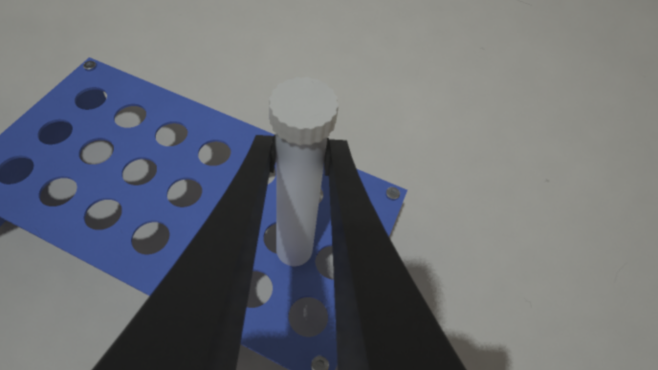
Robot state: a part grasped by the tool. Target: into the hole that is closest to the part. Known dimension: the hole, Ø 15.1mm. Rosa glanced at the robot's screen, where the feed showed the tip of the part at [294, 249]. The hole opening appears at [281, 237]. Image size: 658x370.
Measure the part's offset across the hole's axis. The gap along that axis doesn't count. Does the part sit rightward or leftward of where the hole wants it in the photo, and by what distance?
Rightward, 5 mm
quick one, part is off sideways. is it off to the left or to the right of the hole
to the right
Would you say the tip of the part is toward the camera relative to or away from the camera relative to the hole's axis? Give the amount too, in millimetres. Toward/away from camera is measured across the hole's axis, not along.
6 mm toward
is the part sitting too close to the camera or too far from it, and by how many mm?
too close to the camera, 6 mm
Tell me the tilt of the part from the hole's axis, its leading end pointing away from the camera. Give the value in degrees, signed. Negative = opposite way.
0
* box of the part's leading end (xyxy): [278, 235, 310, 265]
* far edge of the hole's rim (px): [282, 220]
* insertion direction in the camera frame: [-0.07, 0.63, 0.77]
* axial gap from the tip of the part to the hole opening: 1 mm
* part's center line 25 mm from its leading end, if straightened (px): [296, 220]
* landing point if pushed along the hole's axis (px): [294, 251]
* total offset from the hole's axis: 8 mm
